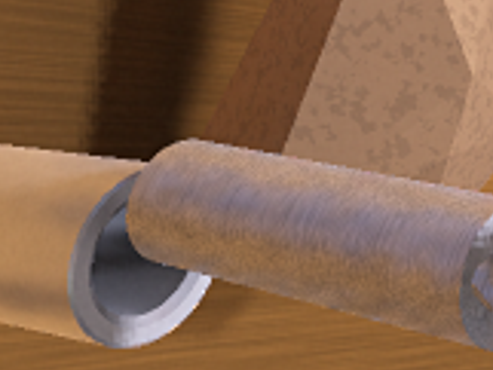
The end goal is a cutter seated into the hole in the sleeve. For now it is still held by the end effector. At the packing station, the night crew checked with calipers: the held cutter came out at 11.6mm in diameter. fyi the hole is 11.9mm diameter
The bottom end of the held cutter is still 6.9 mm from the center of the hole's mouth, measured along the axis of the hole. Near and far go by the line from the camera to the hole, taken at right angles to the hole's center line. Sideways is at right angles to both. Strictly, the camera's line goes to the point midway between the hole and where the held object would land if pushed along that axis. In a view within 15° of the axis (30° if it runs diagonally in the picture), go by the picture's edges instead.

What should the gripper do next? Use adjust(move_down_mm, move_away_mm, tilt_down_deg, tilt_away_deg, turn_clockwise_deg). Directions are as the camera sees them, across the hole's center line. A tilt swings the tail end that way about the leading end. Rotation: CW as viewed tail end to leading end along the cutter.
adjust(5.5, 4.8, -3, 0, 0)

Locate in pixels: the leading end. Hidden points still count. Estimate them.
(173, 198)

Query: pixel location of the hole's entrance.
(151, 255)

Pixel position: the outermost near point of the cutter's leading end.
(134, 191)

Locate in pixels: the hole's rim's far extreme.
(198, 261)

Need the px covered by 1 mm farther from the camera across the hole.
8.2

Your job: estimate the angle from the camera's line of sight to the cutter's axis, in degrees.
37.0

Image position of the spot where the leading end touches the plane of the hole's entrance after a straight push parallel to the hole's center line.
(130, 192)

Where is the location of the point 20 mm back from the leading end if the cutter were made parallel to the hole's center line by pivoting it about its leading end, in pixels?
(309, 217)
